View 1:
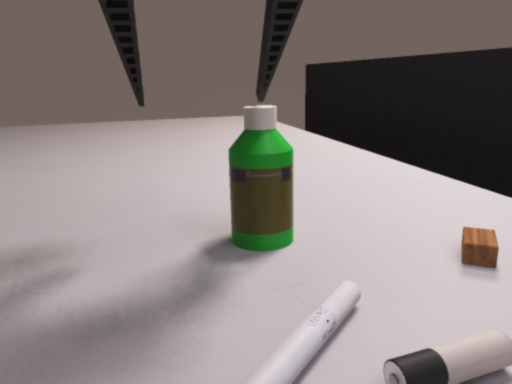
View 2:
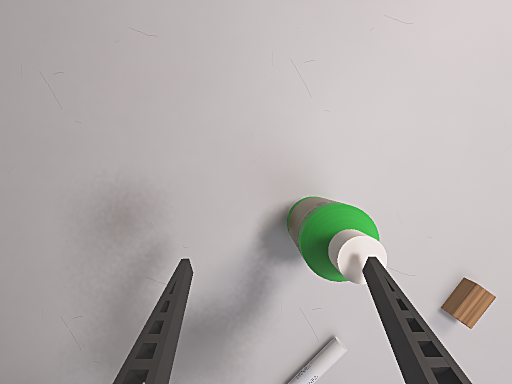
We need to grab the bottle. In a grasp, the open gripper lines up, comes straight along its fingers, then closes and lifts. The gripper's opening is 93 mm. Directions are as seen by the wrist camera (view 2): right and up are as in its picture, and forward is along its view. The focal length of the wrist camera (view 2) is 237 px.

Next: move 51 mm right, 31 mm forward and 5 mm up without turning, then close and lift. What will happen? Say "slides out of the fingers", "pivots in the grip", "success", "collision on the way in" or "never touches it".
success

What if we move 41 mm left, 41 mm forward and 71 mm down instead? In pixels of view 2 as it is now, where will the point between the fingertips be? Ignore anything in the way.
(214, 347)

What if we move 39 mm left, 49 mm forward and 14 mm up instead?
(218, 226)

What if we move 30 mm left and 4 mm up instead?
(222, 257)

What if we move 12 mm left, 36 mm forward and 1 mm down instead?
(255, 250)
